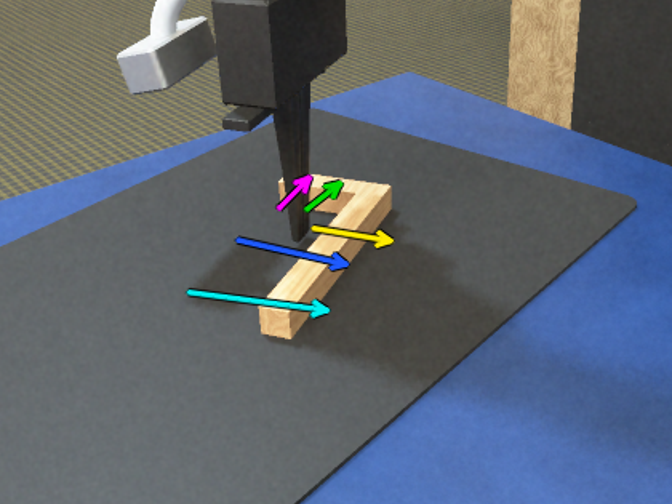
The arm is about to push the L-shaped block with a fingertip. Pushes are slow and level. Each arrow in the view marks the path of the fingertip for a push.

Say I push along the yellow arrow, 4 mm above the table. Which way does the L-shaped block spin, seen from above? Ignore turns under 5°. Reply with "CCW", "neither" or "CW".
CW
